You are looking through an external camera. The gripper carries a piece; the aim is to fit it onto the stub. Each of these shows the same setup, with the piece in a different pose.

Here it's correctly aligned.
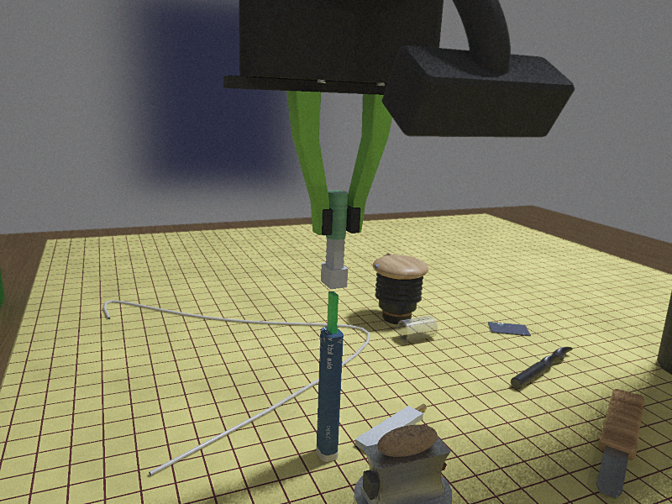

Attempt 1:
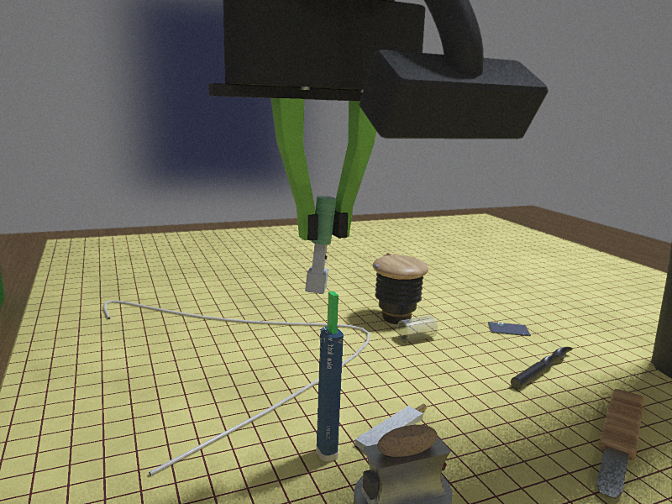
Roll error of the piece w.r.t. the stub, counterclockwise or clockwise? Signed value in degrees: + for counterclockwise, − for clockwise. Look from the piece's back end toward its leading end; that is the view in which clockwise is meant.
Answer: -30

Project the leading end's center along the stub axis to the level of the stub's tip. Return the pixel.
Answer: (315, 292)

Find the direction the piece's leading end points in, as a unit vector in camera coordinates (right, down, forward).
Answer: [-0.12, 0.96, 0.24]

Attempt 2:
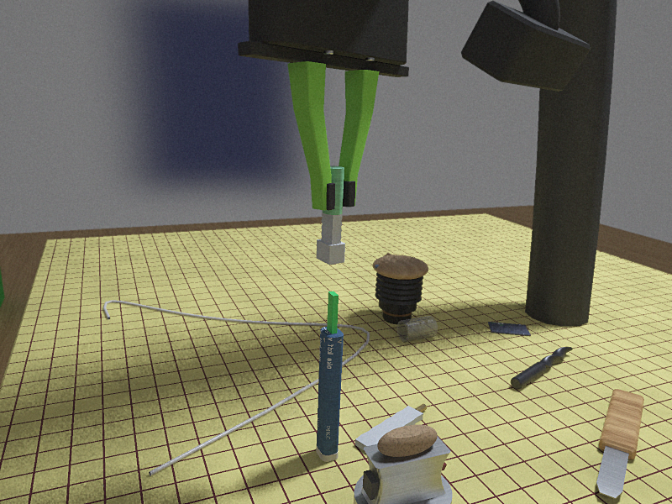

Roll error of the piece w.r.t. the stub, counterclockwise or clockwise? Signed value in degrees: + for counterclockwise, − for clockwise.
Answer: 9

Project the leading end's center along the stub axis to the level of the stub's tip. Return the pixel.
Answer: (329, 290)

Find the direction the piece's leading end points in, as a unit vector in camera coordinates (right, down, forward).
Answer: [-0.04, 0.96, 0.28]

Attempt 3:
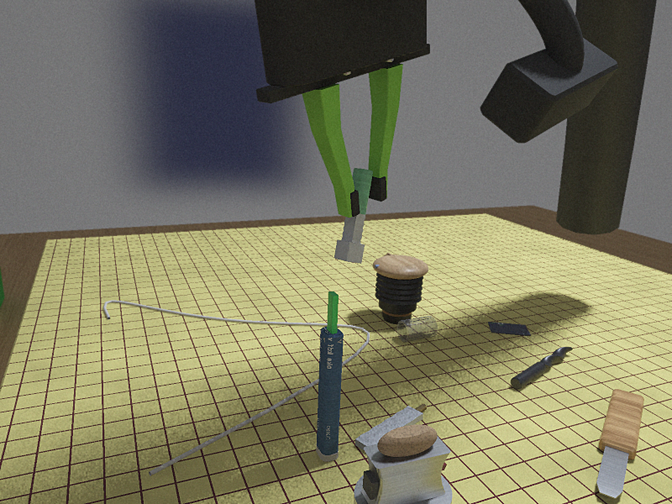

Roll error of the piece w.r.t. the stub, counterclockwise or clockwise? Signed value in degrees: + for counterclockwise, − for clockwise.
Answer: 6

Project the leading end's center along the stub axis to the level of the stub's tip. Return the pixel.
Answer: (346, 288)

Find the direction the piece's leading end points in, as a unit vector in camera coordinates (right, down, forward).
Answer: [-0.17, 0.98, 0.05]

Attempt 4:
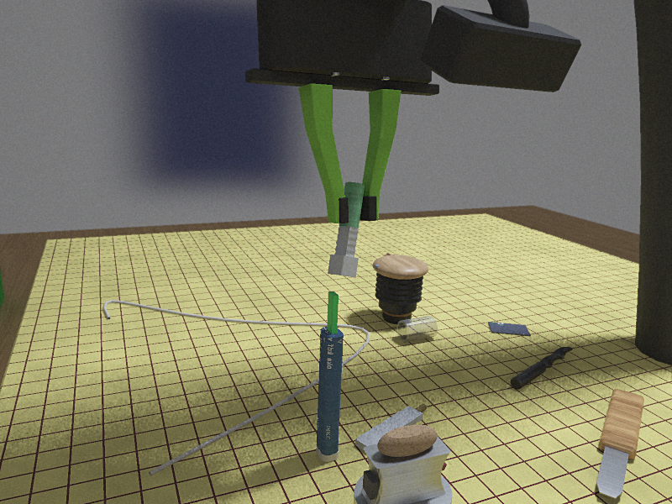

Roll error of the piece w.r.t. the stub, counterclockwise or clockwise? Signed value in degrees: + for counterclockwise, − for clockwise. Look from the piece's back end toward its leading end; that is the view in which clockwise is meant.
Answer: 7

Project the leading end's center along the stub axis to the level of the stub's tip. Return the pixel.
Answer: (340, 292)

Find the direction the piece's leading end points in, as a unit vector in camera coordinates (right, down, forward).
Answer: [-0.15, 0.99, -0.04]

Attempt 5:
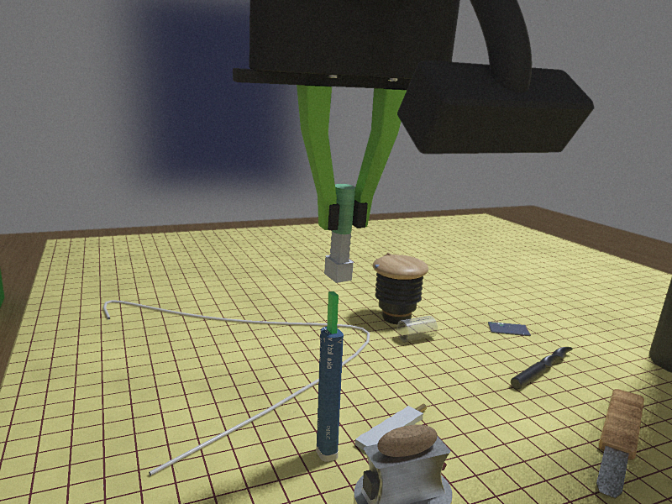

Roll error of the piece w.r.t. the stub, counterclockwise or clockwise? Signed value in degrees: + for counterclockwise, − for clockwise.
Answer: 5

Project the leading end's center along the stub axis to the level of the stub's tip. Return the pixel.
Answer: (337, 292)

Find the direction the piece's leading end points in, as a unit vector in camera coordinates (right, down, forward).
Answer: [-0.07, 0.93, 0.35]
